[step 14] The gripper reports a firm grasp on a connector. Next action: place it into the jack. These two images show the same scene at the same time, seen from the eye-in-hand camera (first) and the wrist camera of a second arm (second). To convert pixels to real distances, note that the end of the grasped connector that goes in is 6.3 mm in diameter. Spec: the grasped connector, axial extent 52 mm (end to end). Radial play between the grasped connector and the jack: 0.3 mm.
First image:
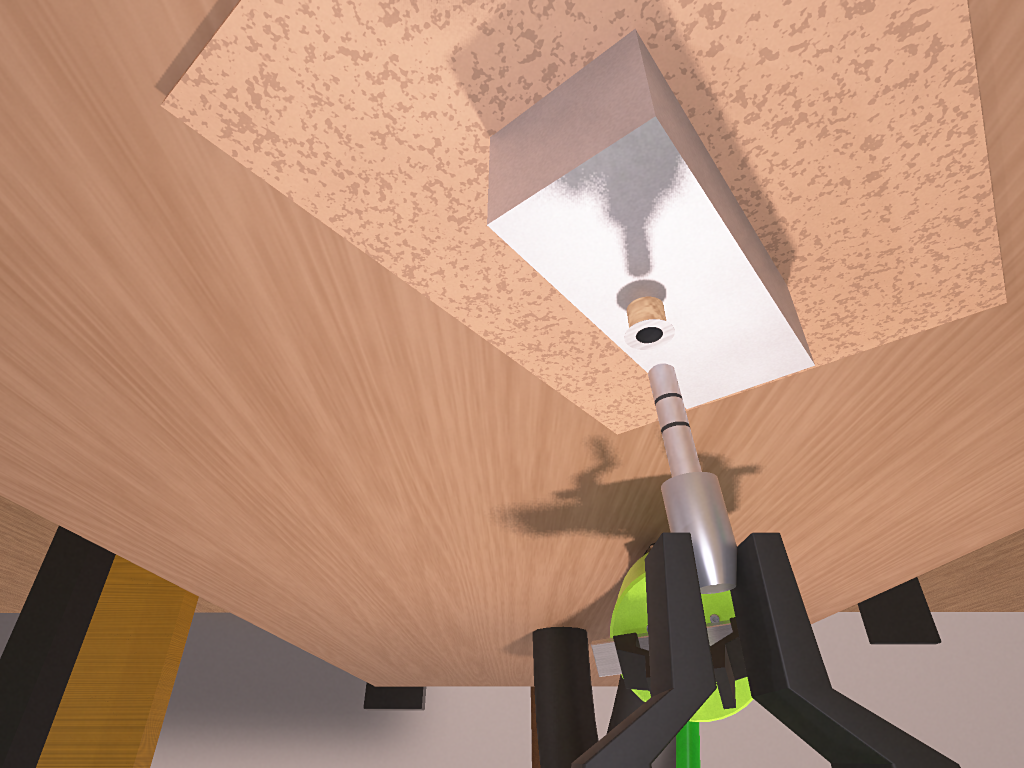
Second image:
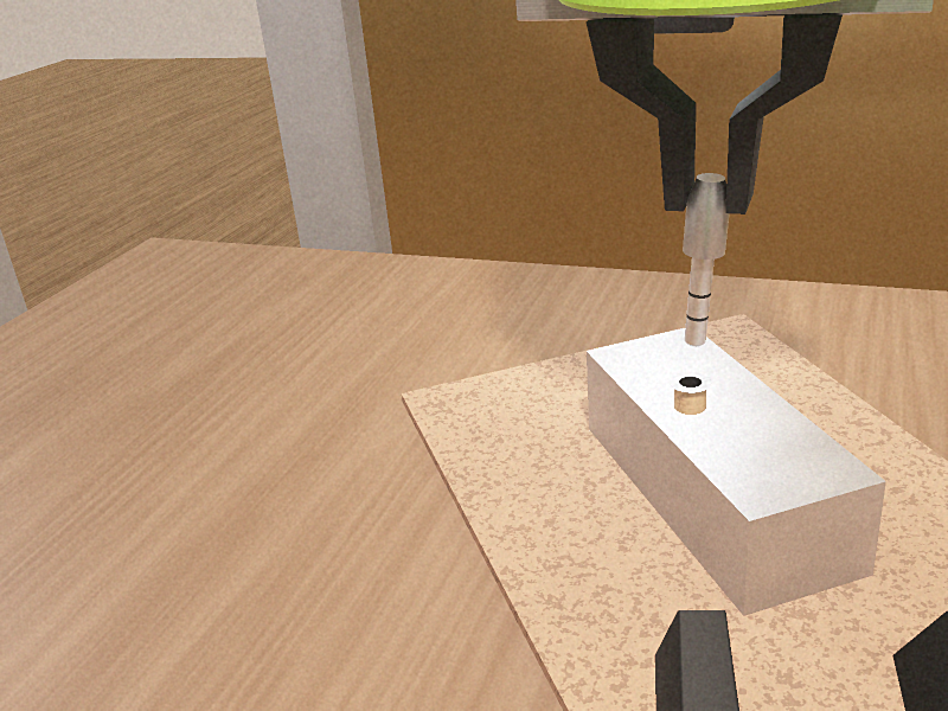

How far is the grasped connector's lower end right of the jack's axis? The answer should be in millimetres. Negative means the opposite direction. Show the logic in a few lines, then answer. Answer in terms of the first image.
Tip at (660, 368), jack at (649, 335)
Gap along the axis ≈ 12.2 mm
Pushed straight in, it lands at (653, 329)
Its miss has a component of 5.2 px right
Scale that way ≈ 4.04 px/mm
Offset = 5.2 / 4.04 = 1.3 mm
Final answer: 1.3

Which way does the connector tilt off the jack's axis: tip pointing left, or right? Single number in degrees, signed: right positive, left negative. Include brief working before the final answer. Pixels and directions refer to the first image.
Tip at (660, 368)
50 mm back along its center line: (712, 579)
If it were straight, that would be at (696, 579)
The difference has a component of 16.7 px right
At about 5.34 px/mm, that's 16.7 / 5.34 = 3.1 mm
Its rear end leans asin(3.1 / 50) = 4° that way, so its tip points left
Final answer: -4

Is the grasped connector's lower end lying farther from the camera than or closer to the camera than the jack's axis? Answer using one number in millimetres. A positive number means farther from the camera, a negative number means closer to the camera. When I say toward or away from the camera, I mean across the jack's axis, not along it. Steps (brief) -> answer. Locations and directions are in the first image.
The first image: tip at (660, 368), jack at (649, 335)
The second image: tip at (694, 343), jack at (690, 382)
Let g be the gap along the axis, d the offset away from the first image's camera, and s the offset to the right in the first image
s ≈ 1.3 mm
In the first image it looks 8.5 mm out along the axis: 0.8 g + 0.6 d = 8.5
In the second image it looks 11.7 mm out along the axis: 0.87 g - 0.49 d + 0.07 s = 11.7
Solving: g = 12.2 mm, d = -2.1 mm
Final answer: -2.1
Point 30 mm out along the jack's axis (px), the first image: (666, 438)
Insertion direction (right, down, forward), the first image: [0.00, -0.84, 0.54]
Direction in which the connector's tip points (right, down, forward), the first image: [-0.06, -0.83, 0.55]
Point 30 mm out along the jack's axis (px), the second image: (692, 292)
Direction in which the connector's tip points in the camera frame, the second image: [0.02, 0.87, 0.49]
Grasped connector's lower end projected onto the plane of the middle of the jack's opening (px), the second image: (693, 378)

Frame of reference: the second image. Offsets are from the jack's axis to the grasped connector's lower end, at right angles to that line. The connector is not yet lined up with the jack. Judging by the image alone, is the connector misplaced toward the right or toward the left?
Toward the right
